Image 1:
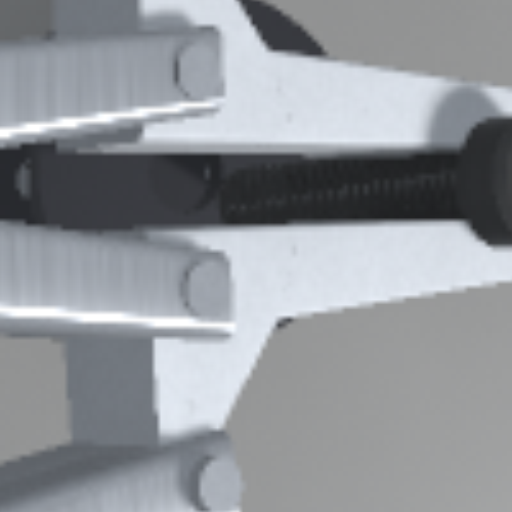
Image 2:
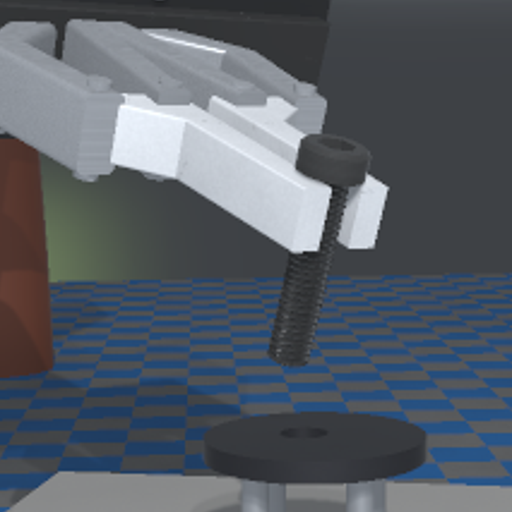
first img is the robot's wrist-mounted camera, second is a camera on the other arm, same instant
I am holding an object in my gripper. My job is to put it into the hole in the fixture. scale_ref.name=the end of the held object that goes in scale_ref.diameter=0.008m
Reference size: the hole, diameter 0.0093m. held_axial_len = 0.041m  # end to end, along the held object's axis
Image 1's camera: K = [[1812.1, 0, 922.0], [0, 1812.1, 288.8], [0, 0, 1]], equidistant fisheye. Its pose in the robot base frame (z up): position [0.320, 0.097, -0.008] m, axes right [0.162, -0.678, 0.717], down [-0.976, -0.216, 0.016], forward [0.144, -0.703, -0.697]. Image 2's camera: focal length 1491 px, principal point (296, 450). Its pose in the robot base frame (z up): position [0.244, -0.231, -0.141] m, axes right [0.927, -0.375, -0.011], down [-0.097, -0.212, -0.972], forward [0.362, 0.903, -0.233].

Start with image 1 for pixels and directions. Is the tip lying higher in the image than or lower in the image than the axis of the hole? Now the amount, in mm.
lower, 3.9 mm
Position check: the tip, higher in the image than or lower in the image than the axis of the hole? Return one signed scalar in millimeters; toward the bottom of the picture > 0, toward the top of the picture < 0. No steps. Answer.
3.9
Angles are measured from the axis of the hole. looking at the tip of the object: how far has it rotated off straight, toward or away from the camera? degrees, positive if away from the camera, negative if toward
-19°
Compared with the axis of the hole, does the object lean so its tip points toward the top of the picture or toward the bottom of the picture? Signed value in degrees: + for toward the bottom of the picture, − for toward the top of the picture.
1
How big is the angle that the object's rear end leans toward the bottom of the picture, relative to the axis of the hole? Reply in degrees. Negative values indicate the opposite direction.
-1
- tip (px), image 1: (243, 204)
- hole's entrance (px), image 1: (186, 172)
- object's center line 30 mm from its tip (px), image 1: (453, 186)
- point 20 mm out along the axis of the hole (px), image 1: (259, 165)
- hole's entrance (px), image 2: (304, 432)
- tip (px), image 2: (287, 358)
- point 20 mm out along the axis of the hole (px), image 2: (302, 326)
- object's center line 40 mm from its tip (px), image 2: (335, 148)
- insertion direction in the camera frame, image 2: [0.01, 0.97, 0.23]
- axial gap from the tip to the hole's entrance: 14.6 mm
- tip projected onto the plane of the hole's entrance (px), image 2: (288, 436)
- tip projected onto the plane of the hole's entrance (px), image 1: (191, 207)
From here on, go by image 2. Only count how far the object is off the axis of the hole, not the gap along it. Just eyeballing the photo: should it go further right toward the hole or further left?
It should go further right.
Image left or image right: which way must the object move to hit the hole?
Image right
